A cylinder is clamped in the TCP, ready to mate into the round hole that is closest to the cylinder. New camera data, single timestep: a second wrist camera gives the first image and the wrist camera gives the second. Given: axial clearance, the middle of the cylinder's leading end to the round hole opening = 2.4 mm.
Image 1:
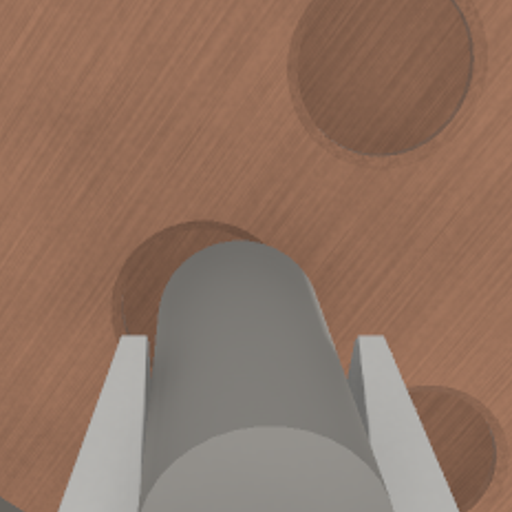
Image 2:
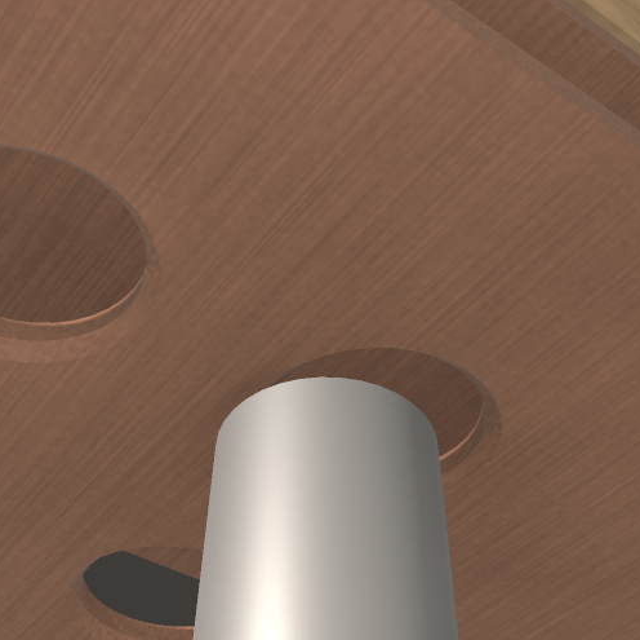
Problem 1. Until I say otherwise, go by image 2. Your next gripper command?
Shift the cylinder 5 mm right. Then slide it straight in.
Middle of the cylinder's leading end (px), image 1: (238, 319)
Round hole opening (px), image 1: (202, 312)
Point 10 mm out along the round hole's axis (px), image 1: (202, 335)
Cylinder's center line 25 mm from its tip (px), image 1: (247, 390)
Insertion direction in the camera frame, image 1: [0.00, -0.38, 0.93]
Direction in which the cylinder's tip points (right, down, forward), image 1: [-0.01, -0.39, 0.92]
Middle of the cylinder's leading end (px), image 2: (326, 453)
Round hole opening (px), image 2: (375, 435)
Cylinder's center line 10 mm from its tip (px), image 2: (326, 548)
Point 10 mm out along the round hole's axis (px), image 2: (380, 527)
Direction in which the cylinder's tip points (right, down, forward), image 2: [0.01, -0.57, 0.82]
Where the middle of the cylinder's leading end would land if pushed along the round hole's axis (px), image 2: (326, 433)
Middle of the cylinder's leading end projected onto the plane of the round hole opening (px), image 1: (238, 314)
